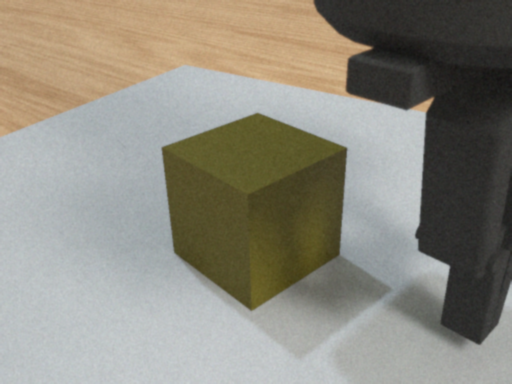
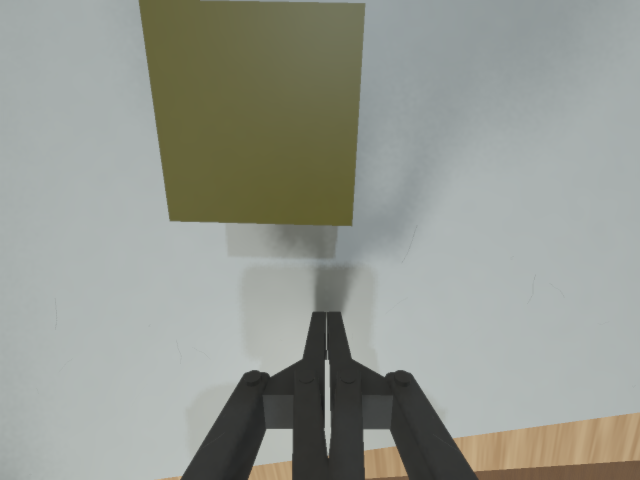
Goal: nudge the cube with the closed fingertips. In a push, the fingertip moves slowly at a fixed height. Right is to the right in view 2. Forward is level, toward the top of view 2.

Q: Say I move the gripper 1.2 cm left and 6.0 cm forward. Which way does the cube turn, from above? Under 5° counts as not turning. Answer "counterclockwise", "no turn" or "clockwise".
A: no turn

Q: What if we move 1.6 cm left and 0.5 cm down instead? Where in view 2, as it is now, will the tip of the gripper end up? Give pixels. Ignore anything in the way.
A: (289, 317)

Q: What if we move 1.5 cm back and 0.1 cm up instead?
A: (326, 354)
